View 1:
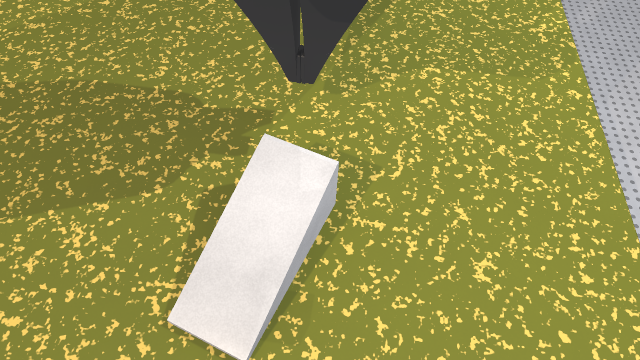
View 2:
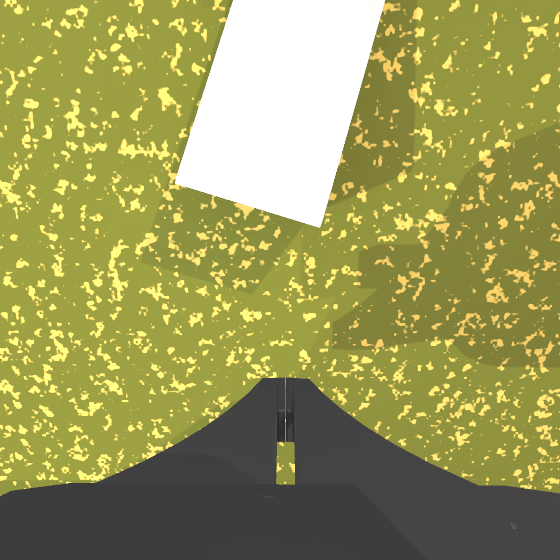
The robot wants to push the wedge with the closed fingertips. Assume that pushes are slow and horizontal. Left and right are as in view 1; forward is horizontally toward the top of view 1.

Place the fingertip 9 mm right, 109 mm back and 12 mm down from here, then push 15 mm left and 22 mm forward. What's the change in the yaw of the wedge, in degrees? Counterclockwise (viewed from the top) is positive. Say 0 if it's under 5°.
-8
